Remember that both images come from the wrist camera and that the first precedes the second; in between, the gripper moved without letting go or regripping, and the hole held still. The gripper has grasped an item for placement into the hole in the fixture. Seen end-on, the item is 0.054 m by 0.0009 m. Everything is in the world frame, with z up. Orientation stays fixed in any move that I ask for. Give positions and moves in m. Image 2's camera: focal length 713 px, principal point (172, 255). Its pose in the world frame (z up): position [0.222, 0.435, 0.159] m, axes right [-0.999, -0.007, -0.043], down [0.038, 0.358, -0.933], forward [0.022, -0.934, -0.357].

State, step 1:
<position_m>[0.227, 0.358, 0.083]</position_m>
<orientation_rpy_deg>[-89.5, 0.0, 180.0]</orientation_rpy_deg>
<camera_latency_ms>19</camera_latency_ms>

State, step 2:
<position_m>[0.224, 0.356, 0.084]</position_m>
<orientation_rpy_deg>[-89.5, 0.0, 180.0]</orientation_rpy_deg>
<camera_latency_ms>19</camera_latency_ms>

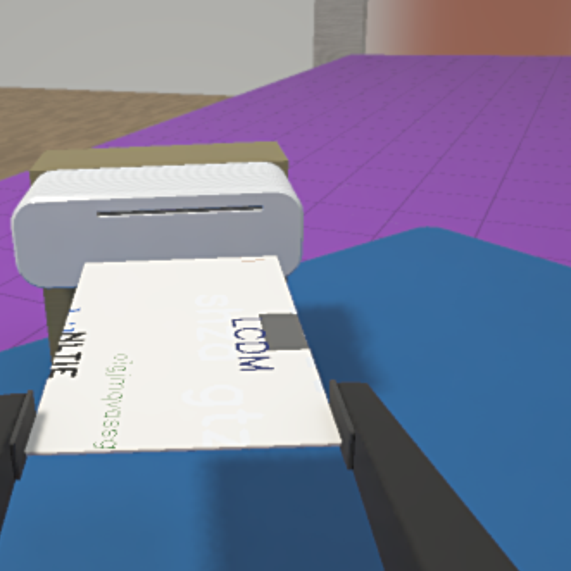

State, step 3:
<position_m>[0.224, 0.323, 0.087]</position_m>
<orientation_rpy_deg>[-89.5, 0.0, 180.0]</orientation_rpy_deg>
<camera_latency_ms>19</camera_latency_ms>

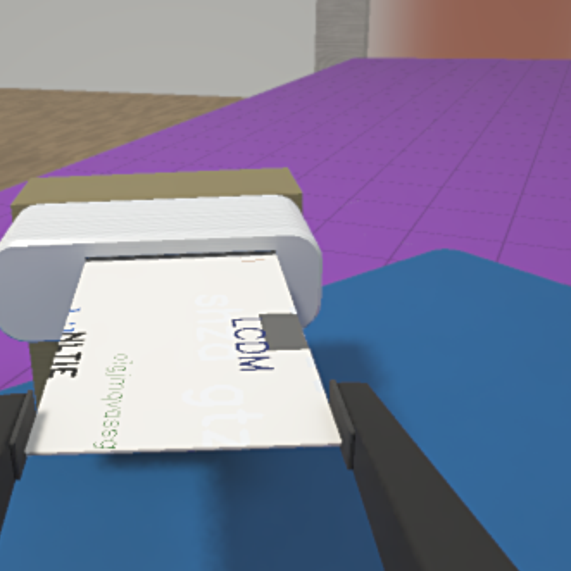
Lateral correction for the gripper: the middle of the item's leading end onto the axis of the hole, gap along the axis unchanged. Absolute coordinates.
[0.224, 0.323, 0.087]
